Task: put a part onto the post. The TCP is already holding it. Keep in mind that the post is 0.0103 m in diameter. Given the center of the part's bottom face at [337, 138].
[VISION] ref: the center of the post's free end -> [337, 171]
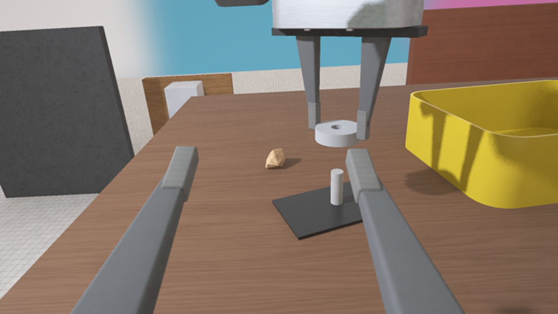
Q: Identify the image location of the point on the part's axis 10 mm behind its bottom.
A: [338, 127]
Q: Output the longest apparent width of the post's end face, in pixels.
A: 12
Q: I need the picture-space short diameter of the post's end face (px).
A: 5
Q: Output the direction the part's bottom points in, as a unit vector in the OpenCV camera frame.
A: [0.06, 0.91, 0.41]
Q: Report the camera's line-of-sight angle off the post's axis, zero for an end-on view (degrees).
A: 64
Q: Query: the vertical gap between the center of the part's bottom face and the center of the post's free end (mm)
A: 29.6
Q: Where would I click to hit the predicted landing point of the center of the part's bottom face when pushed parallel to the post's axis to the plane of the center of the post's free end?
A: [337, 171]
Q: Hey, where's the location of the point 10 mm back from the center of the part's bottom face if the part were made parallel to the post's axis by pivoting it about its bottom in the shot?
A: [338, 127]
